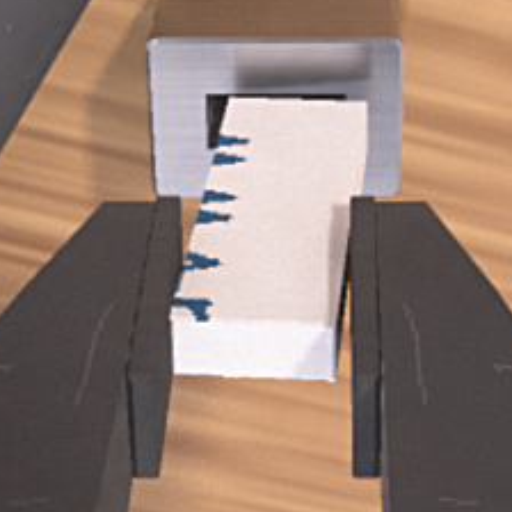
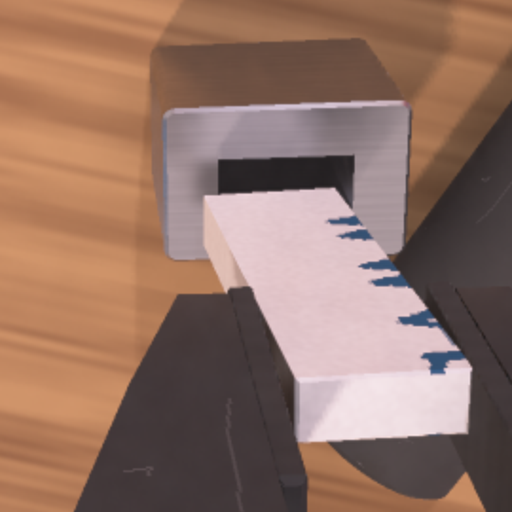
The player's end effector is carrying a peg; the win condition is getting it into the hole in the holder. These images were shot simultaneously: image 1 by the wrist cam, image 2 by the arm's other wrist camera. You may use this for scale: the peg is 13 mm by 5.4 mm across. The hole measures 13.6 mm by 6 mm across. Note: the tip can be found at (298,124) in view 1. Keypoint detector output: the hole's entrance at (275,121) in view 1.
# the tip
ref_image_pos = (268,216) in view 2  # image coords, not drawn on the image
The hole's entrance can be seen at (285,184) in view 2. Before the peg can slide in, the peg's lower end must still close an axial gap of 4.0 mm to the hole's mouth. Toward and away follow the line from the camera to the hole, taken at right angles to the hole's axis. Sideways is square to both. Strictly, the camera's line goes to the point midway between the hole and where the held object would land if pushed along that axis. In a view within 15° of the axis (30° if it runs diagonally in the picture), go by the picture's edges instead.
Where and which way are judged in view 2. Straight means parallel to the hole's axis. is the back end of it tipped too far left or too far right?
right

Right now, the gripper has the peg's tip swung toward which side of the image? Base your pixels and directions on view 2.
Left

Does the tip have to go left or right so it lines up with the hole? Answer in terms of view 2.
Right

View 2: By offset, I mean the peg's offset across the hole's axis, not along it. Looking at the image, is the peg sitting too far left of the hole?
Yes

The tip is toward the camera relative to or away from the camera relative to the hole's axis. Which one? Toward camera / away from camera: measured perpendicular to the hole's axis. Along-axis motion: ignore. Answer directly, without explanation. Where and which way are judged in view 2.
Away

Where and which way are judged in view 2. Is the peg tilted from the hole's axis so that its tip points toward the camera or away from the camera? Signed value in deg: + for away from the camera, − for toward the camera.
1

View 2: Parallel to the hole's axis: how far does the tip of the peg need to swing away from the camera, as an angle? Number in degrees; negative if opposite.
-1

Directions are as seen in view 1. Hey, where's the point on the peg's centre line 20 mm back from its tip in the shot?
(277,231)

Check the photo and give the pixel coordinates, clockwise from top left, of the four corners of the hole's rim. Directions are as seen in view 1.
(205,93), (345,93), (345,149), (207,150)

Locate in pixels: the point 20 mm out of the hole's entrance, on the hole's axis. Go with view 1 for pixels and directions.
(270,215)

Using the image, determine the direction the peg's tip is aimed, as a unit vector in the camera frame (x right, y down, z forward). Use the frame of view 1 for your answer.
[0.08, -0.52, 0.85]

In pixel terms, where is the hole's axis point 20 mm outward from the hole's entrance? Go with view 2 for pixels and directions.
(320,274)

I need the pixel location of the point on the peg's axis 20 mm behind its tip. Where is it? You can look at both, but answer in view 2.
(320,301)

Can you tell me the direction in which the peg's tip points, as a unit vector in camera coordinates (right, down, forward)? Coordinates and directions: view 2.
[-0.01, -0.29, 0.96]

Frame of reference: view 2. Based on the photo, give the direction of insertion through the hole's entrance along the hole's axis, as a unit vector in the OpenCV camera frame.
[0.07, -0.34, 0.94]

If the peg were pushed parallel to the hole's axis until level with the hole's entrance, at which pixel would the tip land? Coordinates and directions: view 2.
(262,199)

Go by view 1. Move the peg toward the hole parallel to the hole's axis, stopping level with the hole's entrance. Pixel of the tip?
(299,106)
